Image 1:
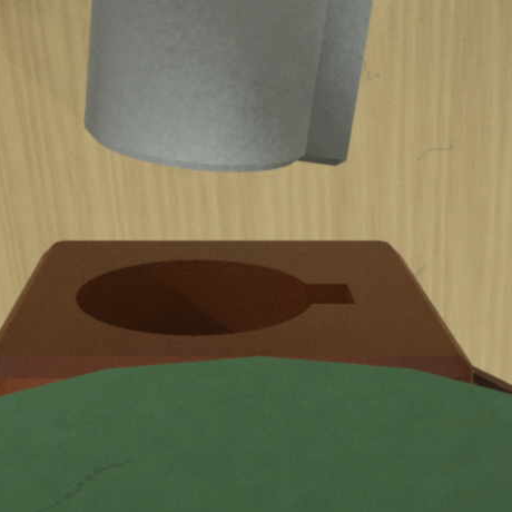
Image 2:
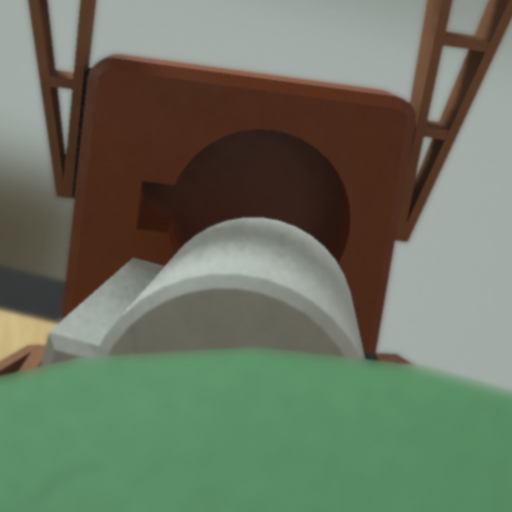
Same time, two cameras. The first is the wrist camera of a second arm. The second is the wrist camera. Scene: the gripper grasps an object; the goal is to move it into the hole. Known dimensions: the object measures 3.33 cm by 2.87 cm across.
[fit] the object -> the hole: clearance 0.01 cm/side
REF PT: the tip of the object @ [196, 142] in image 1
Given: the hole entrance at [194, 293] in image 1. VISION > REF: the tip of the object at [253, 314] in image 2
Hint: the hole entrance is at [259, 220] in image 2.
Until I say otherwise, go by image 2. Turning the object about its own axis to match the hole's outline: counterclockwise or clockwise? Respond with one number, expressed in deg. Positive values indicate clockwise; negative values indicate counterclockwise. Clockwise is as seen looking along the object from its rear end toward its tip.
-6.6
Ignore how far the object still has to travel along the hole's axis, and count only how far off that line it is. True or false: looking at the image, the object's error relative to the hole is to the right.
False
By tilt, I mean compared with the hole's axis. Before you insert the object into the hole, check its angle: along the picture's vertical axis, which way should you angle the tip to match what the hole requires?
Up
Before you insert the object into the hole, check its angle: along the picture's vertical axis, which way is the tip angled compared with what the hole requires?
Down
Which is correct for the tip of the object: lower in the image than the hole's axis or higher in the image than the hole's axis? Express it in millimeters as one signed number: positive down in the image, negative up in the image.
10.7
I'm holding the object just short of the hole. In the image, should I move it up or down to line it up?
up
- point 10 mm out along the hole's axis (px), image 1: [194, 213]
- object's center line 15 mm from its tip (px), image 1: [209, 22]
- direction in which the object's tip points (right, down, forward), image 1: [-0.11, 0.92, 0.37]
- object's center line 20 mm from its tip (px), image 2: [246, 344]
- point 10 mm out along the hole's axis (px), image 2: [262, 233]
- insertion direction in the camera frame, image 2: [-0.02, -0.21, 0.98]
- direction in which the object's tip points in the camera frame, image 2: [0.08, -0.12, 0.99]
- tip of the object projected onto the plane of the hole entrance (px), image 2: [248, 286]
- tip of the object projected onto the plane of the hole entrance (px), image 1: [197, 267]
